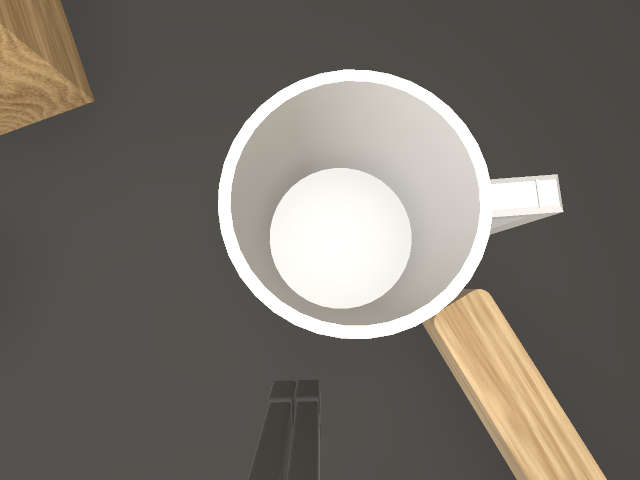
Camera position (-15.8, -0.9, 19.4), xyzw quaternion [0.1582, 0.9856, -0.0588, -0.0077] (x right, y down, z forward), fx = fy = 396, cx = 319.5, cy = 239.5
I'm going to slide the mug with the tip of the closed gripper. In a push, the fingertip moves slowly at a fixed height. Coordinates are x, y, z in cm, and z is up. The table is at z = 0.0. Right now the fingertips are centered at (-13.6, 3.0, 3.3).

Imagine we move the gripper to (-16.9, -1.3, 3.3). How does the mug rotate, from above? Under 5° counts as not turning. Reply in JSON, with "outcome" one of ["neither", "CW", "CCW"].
{"outcome": "neither"}

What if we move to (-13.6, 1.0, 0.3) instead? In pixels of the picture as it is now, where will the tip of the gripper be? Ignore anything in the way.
(288, 340)
